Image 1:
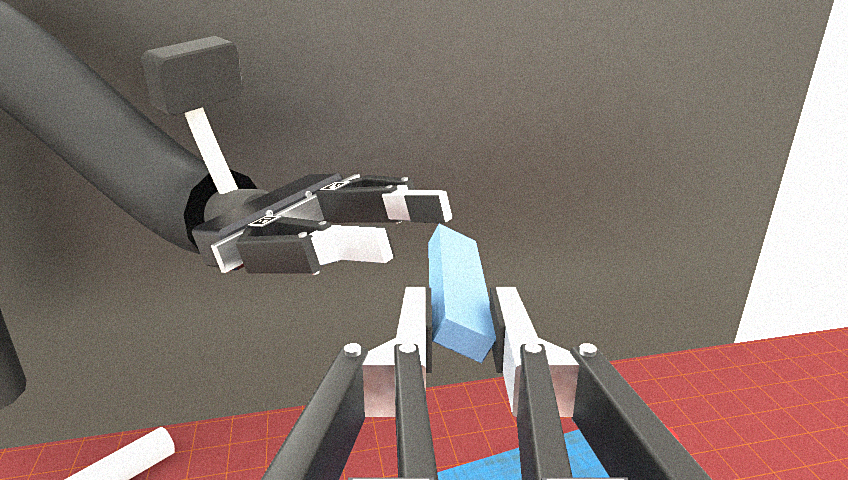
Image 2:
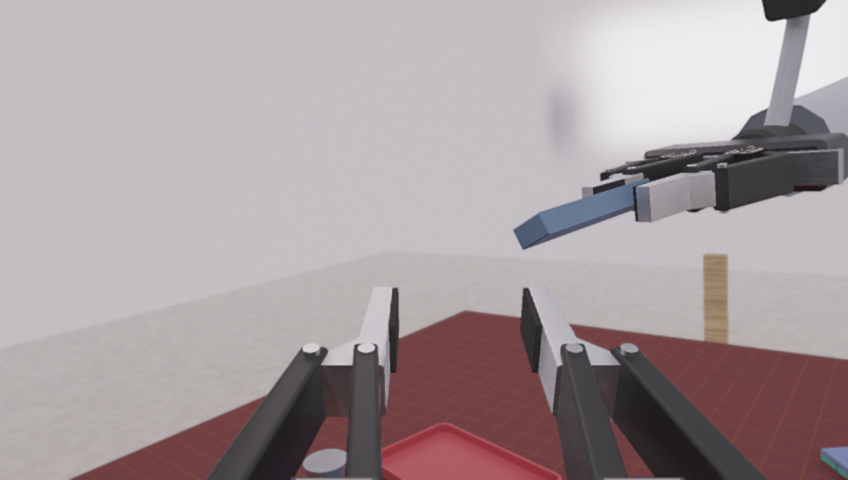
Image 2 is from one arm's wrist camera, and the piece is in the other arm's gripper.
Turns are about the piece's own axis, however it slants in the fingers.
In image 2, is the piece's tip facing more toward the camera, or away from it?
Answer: Toward
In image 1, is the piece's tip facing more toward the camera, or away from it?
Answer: Away
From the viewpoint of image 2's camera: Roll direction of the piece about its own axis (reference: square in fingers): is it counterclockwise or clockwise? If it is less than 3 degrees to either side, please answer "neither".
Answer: Counterclockwise
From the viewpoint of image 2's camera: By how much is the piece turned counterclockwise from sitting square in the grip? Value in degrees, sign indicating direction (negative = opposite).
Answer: 27
